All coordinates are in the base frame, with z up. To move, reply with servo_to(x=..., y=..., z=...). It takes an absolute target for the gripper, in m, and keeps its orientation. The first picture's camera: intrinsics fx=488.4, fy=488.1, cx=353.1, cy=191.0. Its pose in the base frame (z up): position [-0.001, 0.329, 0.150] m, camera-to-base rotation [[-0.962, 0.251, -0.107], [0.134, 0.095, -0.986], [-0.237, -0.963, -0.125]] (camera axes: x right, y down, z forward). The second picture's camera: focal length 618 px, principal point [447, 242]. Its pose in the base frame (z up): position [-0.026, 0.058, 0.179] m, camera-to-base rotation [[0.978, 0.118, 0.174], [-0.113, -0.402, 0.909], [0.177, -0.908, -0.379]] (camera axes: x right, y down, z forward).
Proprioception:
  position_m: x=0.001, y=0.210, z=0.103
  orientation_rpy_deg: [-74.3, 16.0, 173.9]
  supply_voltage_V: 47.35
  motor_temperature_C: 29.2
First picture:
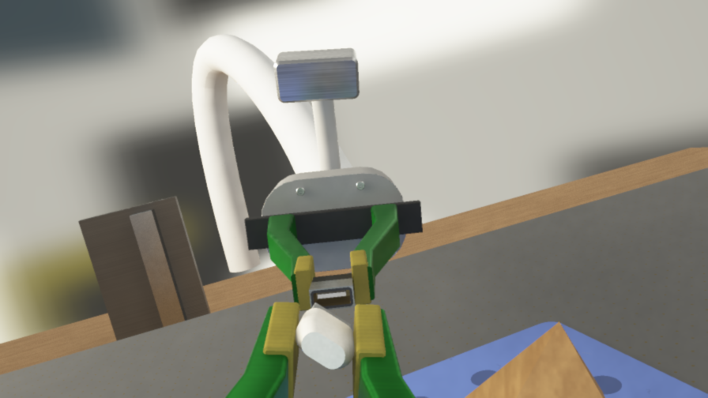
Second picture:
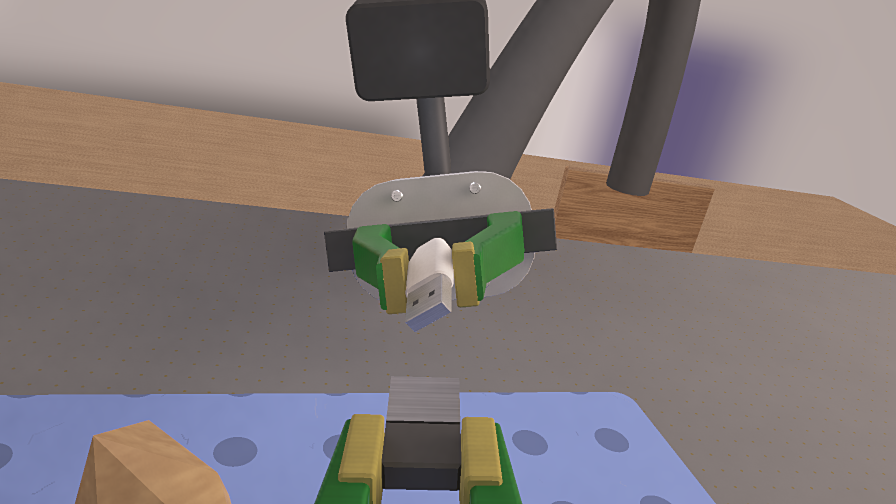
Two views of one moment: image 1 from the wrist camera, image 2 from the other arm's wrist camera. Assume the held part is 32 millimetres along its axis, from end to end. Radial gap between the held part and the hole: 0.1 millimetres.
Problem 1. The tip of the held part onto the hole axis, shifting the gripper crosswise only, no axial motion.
servo_to(x=0.001, y=0.210, z=0.103)

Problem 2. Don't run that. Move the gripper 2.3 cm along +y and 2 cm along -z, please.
servo_to(x=0.001, y=0.233, z=0.083)
